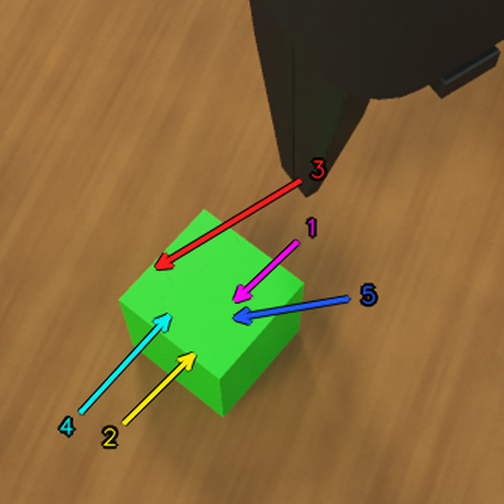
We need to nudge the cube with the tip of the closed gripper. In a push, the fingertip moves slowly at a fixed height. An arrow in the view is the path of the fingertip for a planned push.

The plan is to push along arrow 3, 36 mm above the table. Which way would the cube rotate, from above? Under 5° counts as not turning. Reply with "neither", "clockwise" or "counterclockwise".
counterclockwise
